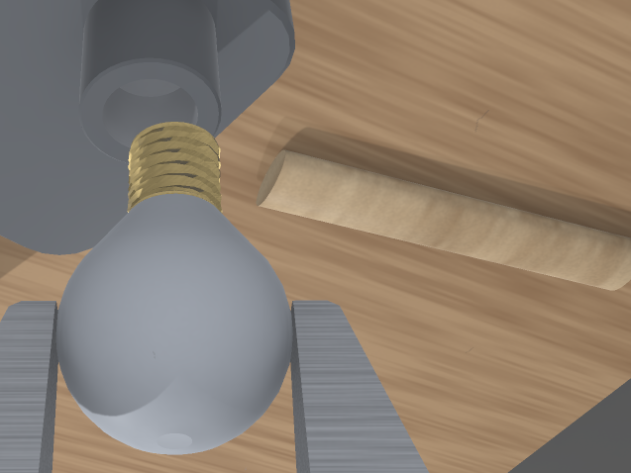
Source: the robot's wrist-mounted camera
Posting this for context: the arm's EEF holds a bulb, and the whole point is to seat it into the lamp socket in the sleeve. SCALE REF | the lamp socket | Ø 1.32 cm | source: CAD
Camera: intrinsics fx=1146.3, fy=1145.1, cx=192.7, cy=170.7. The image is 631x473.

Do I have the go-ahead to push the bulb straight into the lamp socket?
Not yet. Tilt the bulb's tail end 7° closer to the camera, pivoting on its leading end. Move the bulb 3.2 mm left and 3.0 mm farther from the camera. Then slide it straight in.
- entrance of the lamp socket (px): [150, 116]
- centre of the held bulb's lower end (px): [174, 149]
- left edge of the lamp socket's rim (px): [102, 116]
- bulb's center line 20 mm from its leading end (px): [174, 277]
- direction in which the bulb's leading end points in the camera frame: [-0.01, -0.77, 0.63]
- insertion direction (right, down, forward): [-0.03, -0.69, 0.72]
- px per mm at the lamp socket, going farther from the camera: 5.5
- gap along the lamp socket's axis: 10.0 mm
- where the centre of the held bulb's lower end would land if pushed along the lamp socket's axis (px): [173, 99]
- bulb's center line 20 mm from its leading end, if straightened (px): [177, 265]
